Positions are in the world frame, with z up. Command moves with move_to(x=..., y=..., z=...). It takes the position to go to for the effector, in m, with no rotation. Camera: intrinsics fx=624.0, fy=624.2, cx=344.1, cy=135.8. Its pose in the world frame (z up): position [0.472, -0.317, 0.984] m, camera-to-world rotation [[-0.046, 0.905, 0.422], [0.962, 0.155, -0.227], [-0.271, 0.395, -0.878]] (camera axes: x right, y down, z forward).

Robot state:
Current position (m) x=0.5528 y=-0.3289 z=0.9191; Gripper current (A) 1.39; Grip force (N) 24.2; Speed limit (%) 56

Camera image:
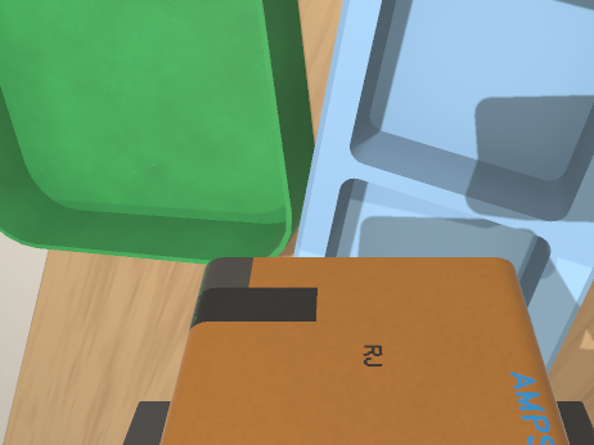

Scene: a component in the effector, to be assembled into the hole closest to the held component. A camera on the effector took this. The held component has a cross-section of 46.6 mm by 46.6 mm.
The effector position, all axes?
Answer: x=0.5528 y=-0.3289 z=0.9191
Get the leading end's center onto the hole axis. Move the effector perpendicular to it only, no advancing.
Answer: move_to(x=0.5680, y=-0.3236, z=0.9191)
